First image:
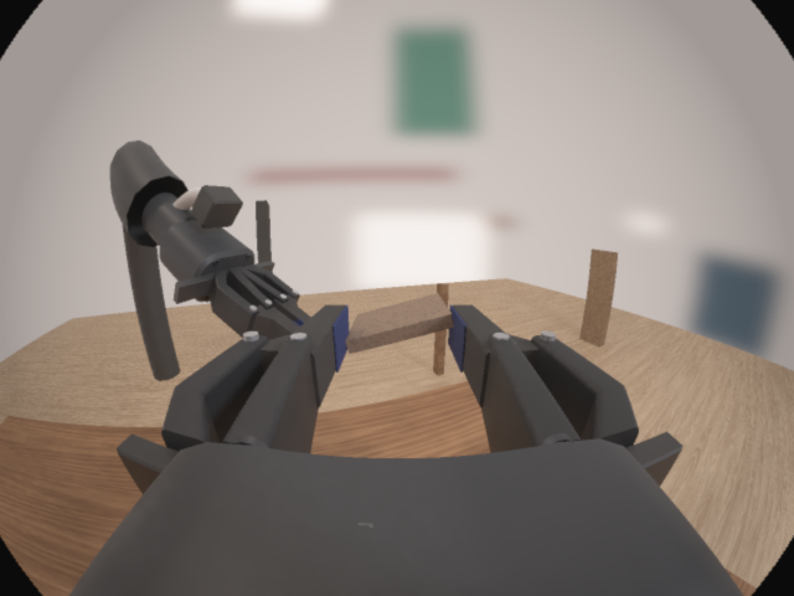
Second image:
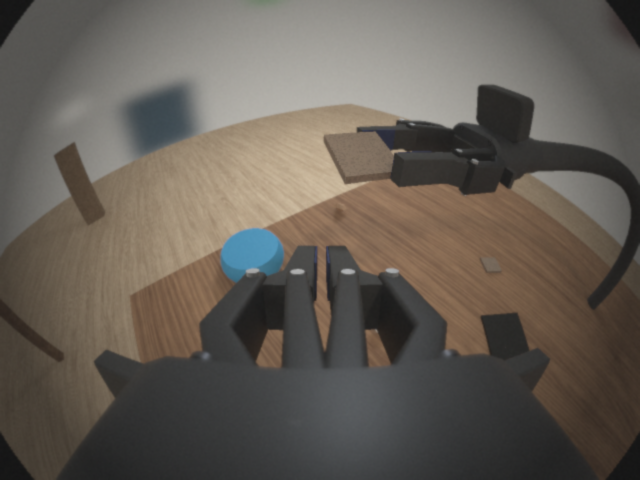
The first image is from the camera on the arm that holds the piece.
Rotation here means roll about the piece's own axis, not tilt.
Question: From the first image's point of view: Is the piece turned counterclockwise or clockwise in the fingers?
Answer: counterclockwise
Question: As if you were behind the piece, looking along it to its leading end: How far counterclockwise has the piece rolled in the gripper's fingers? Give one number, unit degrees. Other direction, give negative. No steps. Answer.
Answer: 15
